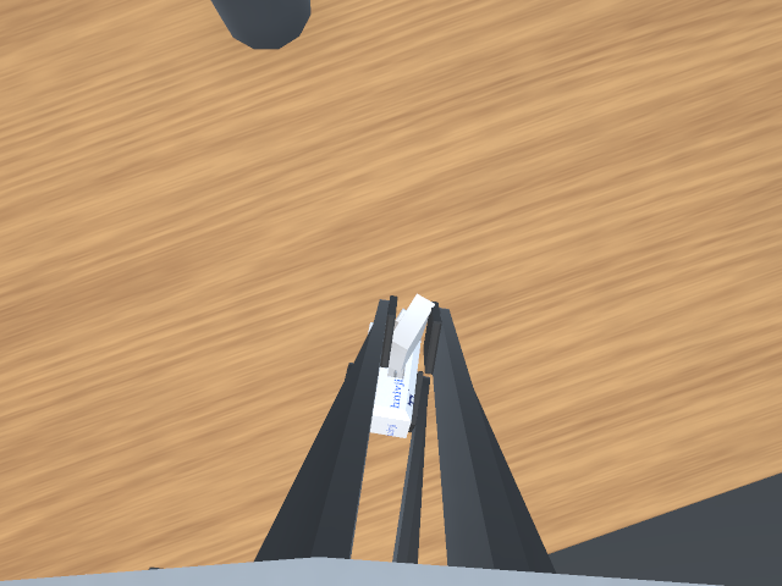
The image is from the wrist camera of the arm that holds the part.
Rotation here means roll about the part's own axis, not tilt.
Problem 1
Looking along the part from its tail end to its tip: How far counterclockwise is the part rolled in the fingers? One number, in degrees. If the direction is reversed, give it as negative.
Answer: -22.9
